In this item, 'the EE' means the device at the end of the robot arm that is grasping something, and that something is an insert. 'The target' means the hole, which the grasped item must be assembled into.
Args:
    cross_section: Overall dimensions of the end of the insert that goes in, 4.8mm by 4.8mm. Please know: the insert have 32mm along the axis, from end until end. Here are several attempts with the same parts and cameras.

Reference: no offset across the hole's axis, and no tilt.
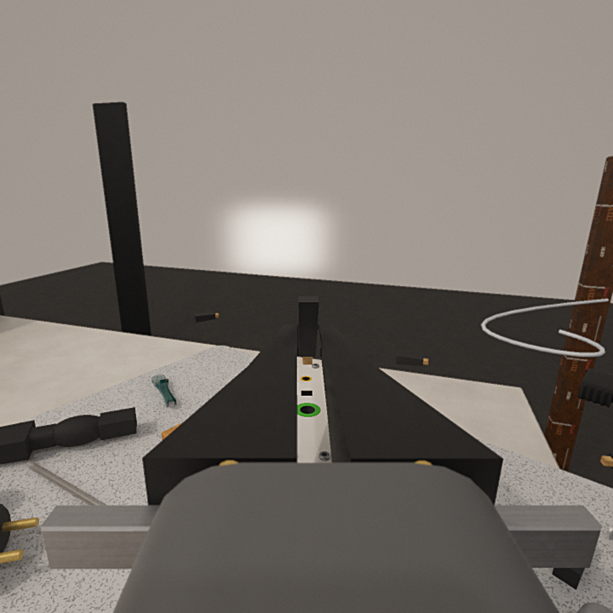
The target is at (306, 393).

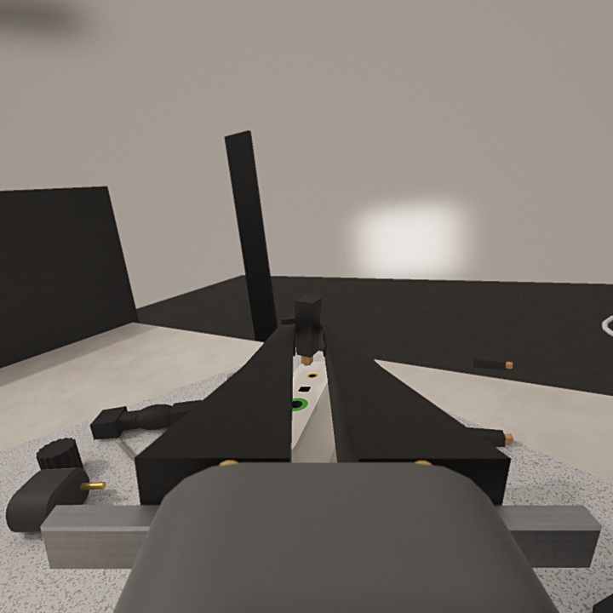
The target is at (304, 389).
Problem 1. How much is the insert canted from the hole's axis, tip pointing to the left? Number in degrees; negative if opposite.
+7

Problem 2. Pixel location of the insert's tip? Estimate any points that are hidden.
(307, 362)

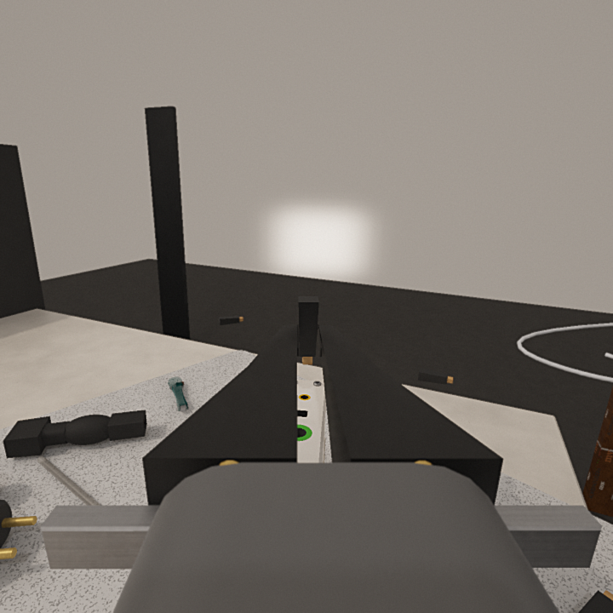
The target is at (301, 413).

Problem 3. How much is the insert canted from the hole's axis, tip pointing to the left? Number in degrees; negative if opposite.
-1

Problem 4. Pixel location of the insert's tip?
(307, 362)

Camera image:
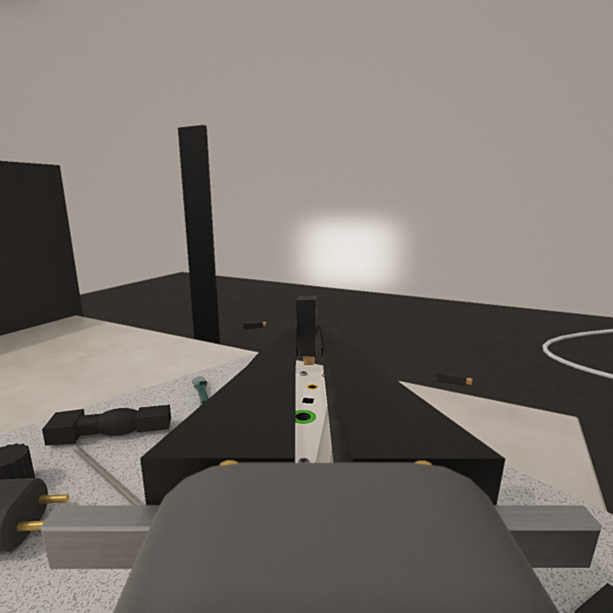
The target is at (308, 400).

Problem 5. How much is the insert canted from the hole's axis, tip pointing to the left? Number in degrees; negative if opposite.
-2

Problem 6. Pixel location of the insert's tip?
(309, 363)

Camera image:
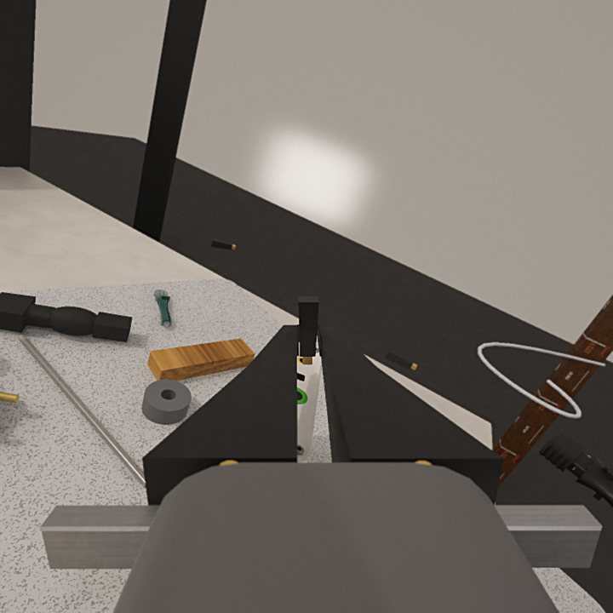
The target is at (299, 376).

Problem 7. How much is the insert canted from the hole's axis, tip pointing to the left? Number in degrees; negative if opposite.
-20

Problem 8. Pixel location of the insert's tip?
(307, 362)

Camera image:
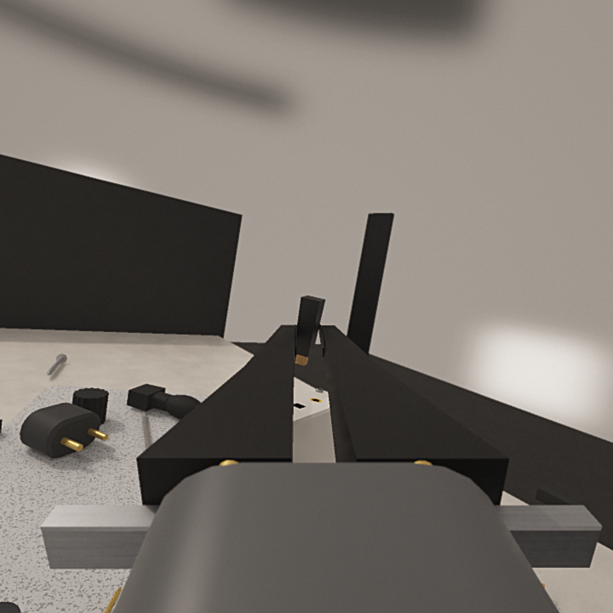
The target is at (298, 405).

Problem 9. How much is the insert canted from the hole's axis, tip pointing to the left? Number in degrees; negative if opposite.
+1

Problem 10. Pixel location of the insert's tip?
(301, 363)

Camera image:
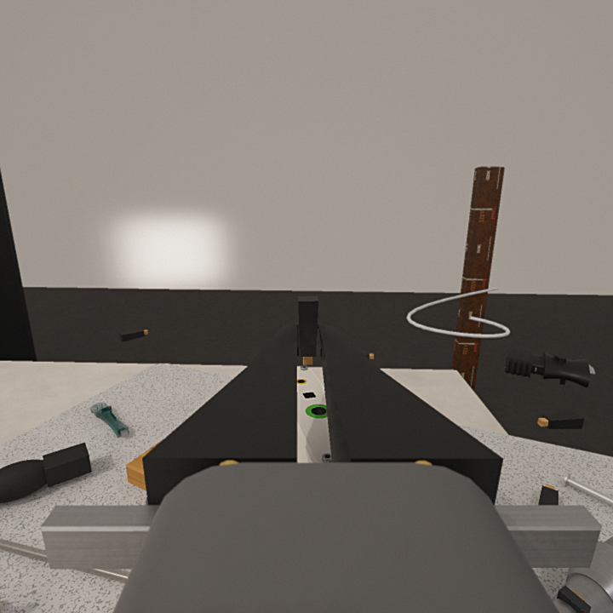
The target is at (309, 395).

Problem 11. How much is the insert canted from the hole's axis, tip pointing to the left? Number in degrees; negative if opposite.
0

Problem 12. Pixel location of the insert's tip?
(307, 363)

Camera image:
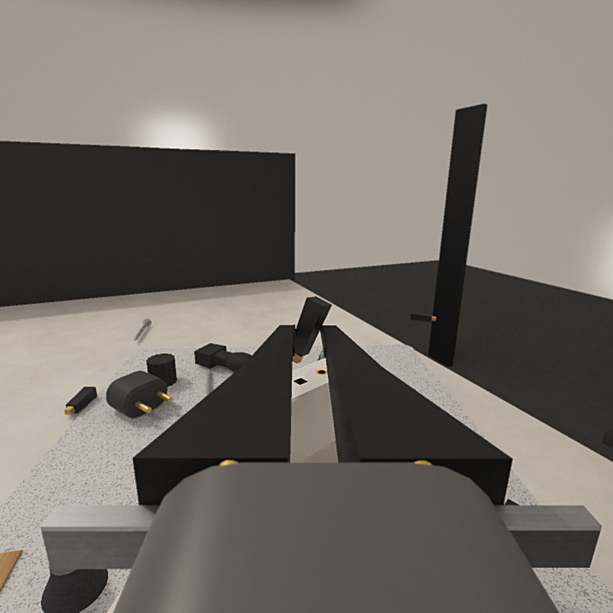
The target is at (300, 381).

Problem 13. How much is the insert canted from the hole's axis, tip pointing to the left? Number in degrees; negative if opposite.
+21

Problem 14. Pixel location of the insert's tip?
(295, 360)
